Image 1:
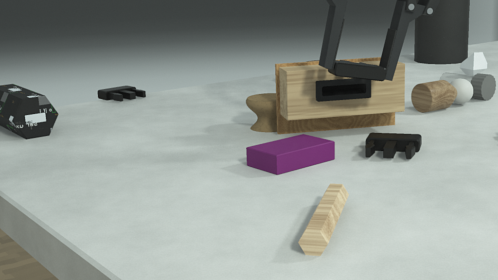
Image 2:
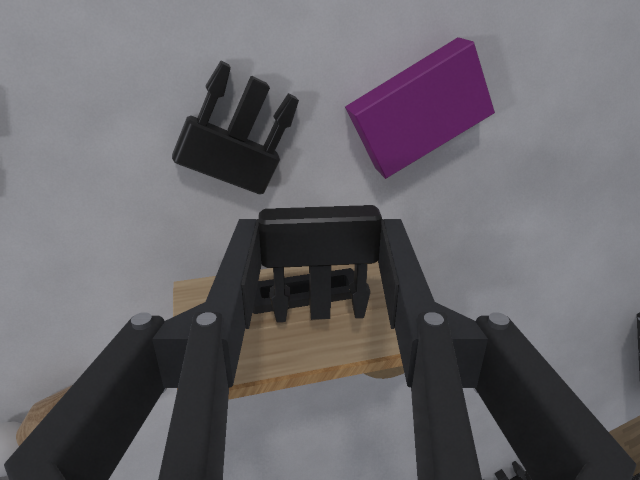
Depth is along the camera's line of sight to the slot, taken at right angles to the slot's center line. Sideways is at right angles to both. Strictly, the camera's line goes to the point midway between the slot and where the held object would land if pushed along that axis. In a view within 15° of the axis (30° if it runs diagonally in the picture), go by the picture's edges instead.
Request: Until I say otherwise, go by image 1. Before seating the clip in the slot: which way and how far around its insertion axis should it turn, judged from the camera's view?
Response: counterclockwise 10°

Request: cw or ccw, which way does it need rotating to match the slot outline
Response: ccw

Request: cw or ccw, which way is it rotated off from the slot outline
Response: cw

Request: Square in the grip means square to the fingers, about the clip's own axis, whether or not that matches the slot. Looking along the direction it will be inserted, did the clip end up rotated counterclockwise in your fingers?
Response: Yes

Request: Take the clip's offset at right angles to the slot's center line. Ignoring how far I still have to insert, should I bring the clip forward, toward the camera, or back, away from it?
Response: I should bring it back.

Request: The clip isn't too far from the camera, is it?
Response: No, it isn't.

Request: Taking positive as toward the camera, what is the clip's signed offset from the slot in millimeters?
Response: +10.5 mm

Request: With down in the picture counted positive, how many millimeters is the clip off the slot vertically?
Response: -17.6 mm
